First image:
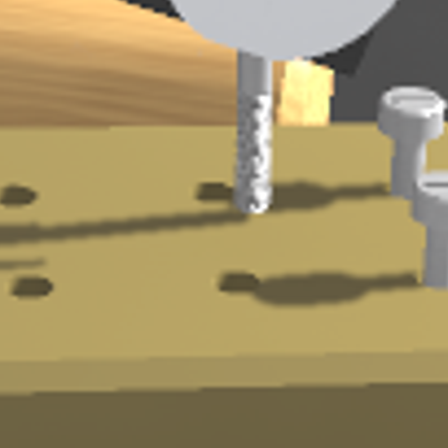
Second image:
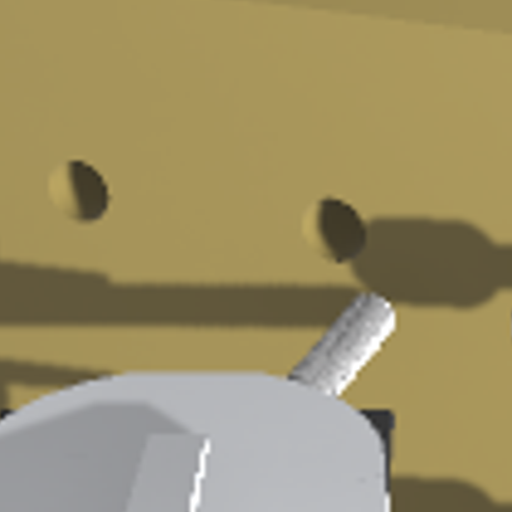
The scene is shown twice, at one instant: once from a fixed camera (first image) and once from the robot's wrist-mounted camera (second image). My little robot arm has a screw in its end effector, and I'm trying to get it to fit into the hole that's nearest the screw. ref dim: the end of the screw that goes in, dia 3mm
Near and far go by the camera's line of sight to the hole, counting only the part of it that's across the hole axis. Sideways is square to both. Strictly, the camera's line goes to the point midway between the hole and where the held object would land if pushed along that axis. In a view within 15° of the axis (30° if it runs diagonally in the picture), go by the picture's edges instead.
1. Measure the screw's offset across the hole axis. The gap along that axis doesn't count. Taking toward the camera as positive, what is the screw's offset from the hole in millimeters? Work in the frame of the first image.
4 mm

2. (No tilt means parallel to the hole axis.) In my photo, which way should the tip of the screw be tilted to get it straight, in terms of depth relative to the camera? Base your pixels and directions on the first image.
Toward the camera

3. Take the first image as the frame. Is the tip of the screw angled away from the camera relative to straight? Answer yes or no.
yes

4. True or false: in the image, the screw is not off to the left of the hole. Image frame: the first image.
True

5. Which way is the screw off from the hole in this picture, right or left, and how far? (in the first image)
Right, 4 mm

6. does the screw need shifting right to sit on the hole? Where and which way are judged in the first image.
no
